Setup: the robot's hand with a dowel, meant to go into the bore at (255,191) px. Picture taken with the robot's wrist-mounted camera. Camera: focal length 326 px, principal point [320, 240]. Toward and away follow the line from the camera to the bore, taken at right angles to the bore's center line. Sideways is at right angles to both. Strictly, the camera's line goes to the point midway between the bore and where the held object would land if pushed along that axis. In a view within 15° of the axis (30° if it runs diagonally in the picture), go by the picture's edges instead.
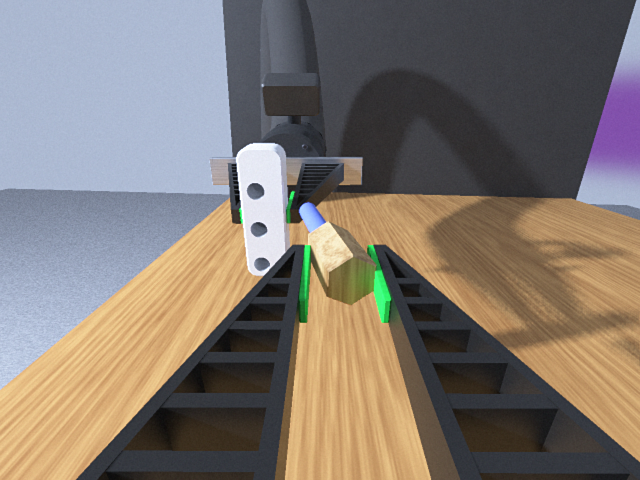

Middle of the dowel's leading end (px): [308, 210]
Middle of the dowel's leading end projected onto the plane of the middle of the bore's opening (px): [308, 207]
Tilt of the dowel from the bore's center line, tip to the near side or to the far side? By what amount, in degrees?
5 deg to the far side
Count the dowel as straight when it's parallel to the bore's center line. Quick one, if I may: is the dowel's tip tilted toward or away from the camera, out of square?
Away
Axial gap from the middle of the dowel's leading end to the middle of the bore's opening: 6 mm
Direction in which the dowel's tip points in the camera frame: [-0.23, -0.39, 0.89]
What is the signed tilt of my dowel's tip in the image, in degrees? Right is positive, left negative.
-13°
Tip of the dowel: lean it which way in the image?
Right
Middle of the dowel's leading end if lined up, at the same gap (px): [253, 194]
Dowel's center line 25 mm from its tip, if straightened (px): [305, 228]
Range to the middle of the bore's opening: 17.7 cm
